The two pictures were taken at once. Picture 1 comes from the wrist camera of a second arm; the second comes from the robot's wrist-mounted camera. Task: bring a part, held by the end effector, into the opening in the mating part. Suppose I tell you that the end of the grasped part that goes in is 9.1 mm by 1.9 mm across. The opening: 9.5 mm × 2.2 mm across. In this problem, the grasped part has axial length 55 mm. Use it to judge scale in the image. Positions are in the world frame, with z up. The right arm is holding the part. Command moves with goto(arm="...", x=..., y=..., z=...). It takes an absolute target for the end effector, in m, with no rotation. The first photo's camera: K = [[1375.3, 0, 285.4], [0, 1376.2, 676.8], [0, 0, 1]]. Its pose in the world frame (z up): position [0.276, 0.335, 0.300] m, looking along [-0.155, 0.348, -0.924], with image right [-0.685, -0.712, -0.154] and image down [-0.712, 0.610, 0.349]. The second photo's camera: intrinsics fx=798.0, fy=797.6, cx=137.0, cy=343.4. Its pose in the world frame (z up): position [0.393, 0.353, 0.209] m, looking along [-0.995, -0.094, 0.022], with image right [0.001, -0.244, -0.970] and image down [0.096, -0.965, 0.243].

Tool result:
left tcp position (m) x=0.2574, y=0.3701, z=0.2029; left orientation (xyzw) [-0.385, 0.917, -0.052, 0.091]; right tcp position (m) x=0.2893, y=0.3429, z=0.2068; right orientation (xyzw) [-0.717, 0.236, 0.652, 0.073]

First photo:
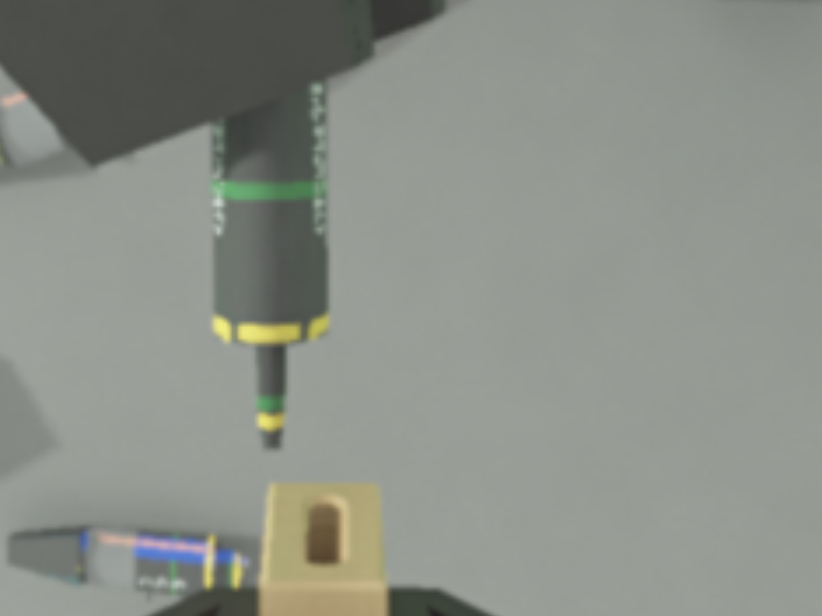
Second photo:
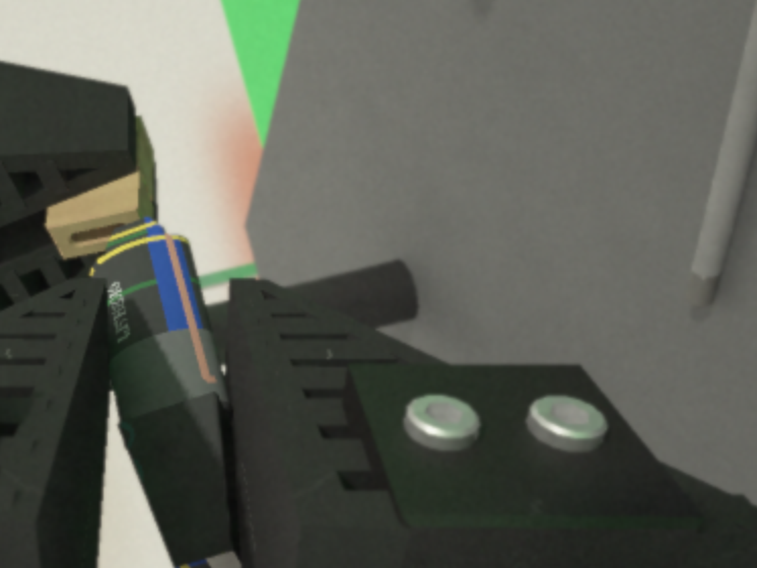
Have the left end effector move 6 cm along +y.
goto(arm="left", x=0.2574, y=0.4301, z=0.2029)
